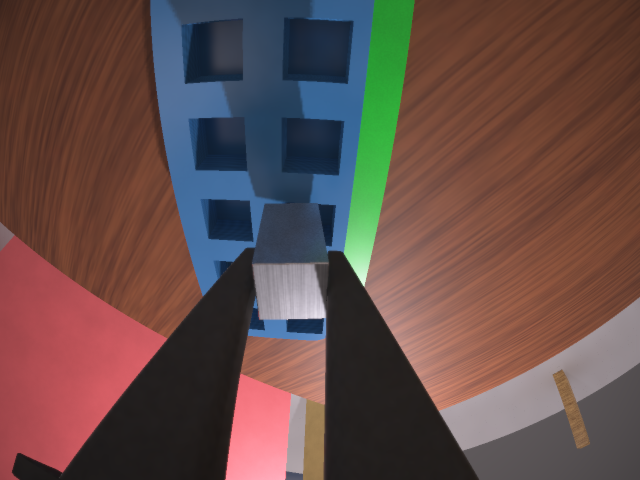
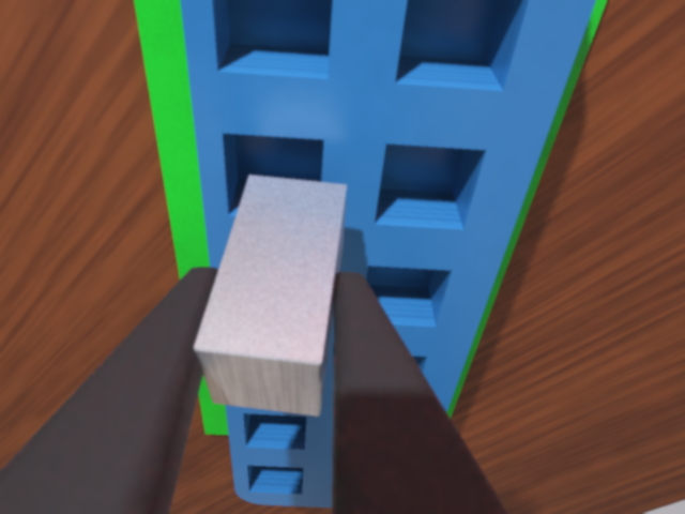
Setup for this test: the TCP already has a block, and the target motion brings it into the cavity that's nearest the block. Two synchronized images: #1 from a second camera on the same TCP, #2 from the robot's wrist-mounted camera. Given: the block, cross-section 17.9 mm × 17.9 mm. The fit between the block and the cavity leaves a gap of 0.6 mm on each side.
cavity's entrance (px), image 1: (308, 225)
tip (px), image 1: (291, 226)
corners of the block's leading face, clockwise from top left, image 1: (264, 203), (317, 202), (316, 248), (267, 249)
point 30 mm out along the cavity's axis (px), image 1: (302, 285)
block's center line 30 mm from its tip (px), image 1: (291, 278)
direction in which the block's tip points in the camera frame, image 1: [-0.09, -0.49, 0.87]
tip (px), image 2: (299, 213)
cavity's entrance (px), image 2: (273, 179)
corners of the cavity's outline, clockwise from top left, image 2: (222, 133), (324, 139), (319, 221), (228, 215)
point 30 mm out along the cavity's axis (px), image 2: (255, 283)
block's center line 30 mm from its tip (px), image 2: (269, 347)
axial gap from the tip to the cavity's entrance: 6.0 mm
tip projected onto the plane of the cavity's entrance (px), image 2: (300, 195)
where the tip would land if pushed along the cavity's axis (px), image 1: (293, 216)
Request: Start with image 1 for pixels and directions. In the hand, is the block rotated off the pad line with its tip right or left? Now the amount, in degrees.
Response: left, 5.5 deg
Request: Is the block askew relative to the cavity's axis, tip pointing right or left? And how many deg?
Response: left, 4.4 deg
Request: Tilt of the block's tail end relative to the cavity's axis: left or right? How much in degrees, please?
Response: right, 4.4 deg
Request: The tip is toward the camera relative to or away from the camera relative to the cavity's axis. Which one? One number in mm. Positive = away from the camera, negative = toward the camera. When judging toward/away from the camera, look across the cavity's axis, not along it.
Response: -3.0
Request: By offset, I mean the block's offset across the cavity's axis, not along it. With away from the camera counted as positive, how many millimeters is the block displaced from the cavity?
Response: -3.0 mm
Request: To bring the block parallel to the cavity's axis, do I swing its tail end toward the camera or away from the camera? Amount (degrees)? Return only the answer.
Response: away, 10.5 deg
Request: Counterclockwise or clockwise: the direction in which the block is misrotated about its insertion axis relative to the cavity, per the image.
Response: counterclockwise
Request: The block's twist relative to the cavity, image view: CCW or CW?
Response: CCW
